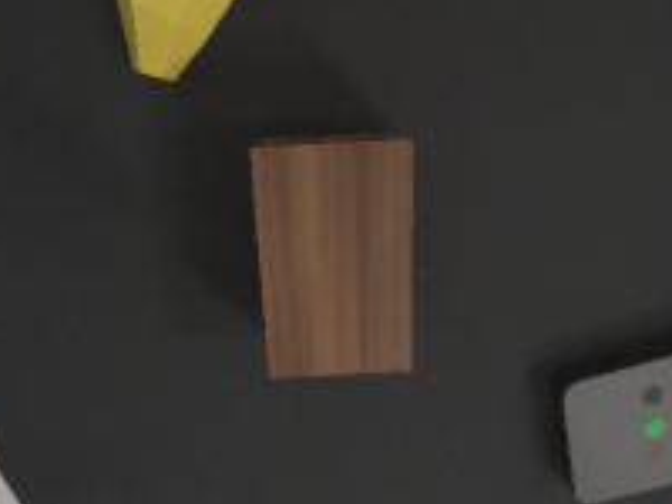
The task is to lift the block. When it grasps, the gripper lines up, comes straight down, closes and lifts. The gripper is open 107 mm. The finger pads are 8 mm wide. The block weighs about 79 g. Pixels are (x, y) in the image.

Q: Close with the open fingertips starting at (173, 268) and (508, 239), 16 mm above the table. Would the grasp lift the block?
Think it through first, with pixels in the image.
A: Way in: clear.
The fingers overlap it by 35 mm from their tips.
Width at the pads: 42 mm
Once gripped, the pads press on it head-on.
Weight: about 79 g
Center of mass: (334, 252), 2 mm horizontally from the middle of where it's gripped
The pads can hold that.
Answer: Yes.
